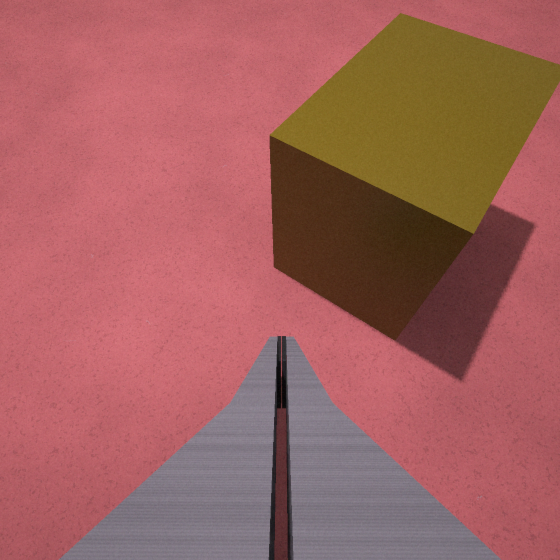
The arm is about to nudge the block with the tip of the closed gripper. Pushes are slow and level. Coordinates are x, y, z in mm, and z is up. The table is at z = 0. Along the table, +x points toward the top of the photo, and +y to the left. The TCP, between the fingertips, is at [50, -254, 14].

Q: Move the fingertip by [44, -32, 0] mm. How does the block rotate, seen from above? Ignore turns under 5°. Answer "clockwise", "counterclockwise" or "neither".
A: neither

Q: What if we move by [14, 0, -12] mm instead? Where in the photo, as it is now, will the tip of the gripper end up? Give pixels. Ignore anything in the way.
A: [281, 330]

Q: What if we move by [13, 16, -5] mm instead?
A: [236, 327]
